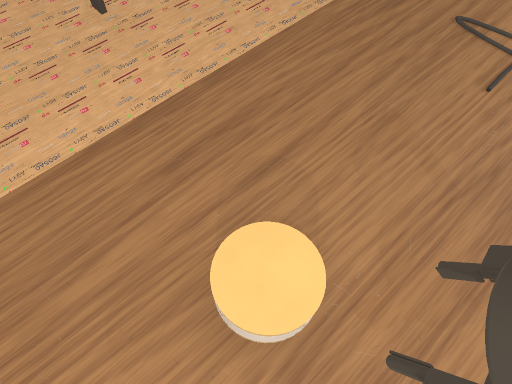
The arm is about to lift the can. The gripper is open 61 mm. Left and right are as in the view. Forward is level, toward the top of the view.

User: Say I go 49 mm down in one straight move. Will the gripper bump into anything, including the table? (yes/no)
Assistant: no
